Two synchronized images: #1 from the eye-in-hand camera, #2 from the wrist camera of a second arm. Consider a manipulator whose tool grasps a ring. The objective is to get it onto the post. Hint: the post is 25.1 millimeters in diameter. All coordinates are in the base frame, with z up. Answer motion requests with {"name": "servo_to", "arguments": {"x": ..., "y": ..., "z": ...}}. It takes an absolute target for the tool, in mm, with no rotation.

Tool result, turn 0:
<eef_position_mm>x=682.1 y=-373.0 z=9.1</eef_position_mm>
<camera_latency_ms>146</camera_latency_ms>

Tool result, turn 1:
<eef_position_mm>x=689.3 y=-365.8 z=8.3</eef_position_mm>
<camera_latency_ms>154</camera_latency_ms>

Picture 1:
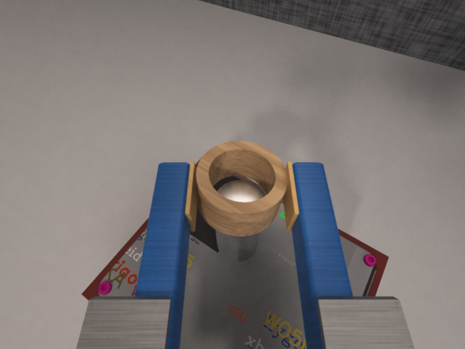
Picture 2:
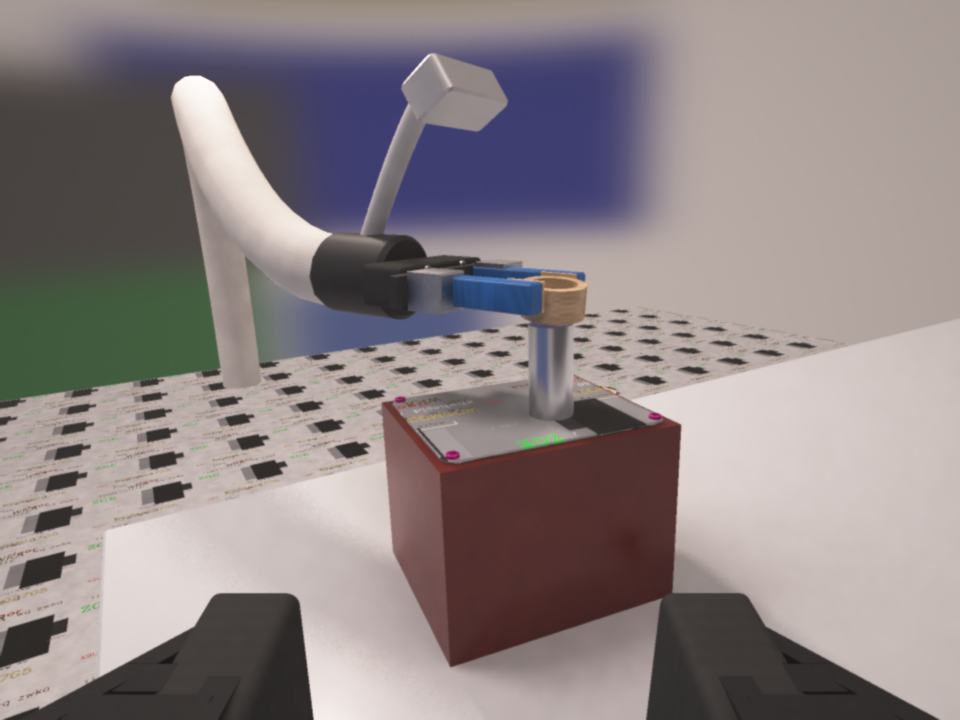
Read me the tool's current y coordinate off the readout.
-365.8 mm
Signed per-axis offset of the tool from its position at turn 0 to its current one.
x=7.2 y=7.2 z=-0.8
